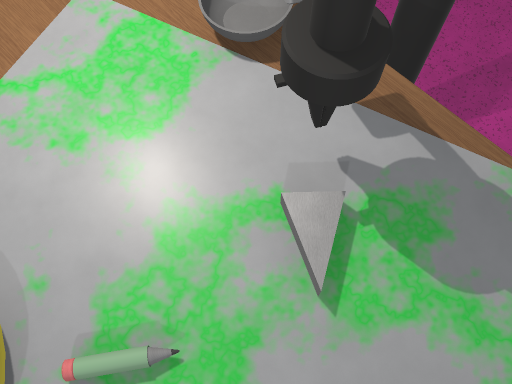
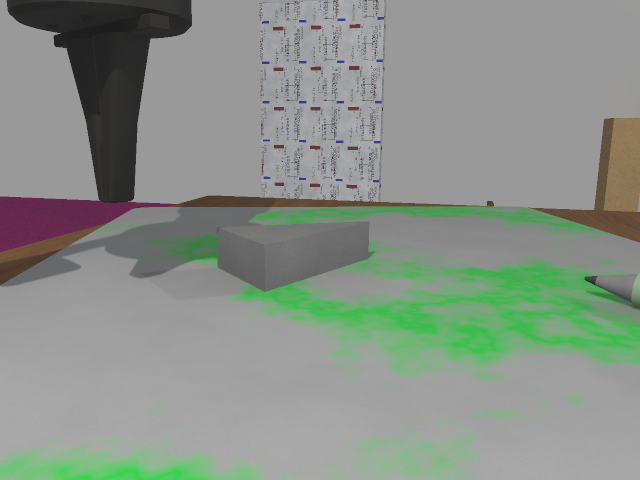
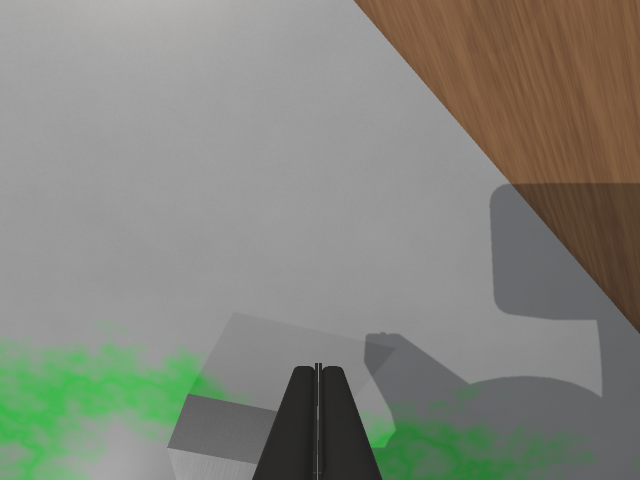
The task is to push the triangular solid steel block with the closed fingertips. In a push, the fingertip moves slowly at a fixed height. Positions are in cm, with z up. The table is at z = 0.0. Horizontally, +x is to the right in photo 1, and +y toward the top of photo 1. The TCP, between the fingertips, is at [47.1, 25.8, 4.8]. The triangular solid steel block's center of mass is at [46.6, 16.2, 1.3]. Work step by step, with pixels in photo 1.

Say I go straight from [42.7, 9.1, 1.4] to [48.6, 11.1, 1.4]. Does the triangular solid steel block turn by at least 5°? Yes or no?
Center of mass: [314, 227]
Path: [275, 303] to [339, 280]
Looking along the push, its line passes 5.5 cm right of the center of mass.
Pushing on the right turns it counterclockwise.
Answer: Yes
